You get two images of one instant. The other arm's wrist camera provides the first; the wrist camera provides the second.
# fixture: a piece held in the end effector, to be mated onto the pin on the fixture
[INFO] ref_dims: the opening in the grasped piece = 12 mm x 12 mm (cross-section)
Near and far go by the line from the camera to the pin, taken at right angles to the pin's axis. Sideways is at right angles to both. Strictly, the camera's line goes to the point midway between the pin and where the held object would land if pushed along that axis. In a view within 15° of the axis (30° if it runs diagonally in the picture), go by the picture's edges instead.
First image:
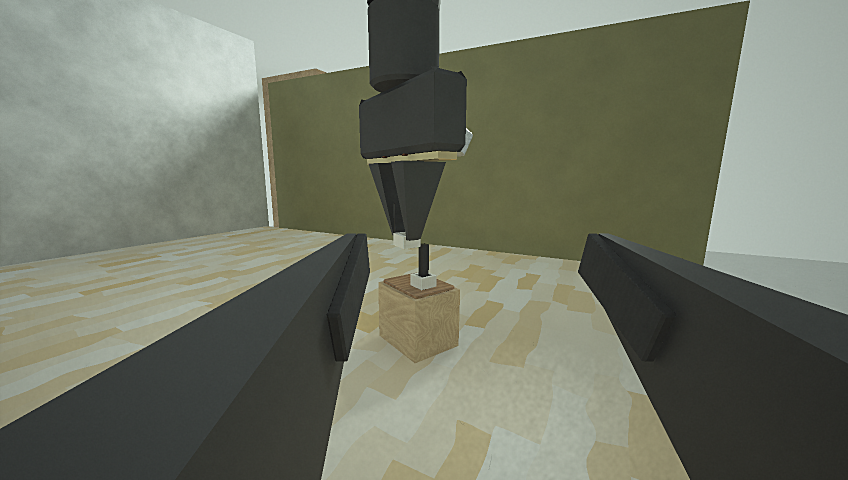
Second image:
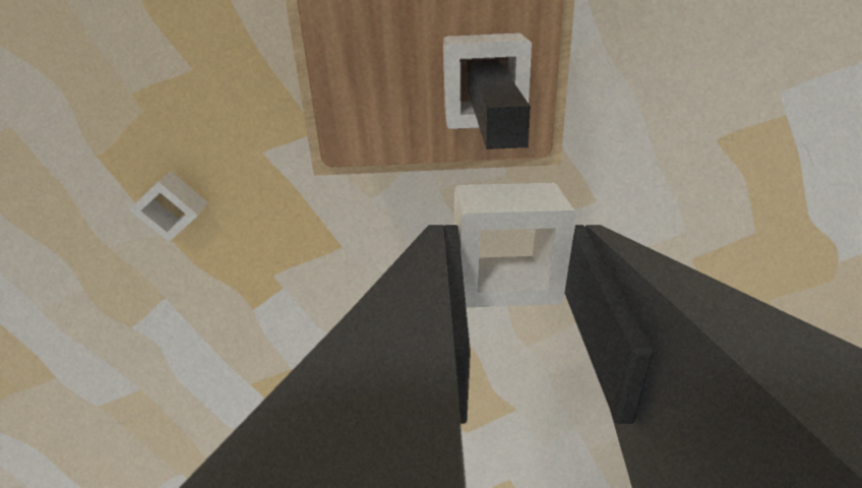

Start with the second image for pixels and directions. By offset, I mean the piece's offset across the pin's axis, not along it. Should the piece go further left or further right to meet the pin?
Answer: right
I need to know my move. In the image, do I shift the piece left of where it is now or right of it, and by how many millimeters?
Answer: Right of it, 7 mm
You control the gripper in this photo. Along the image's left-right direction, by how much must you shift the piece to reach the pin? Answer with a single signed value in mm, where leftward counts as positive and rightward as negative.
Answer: -7 mm
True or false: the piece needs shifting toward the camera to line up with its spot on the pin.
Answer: True
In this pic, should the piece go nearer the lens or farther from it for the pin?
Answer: Nearer
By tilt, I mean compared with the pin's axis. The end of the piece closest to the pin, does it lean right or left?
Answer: It leans left.
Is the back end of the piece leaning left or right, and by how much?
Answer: Right, 2°
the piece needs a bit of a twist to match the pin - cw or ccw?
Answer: ccw
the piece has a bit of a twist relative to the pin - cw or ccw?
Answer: cw
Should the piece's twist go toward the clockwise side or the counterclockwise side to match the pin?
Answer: counterclockwise
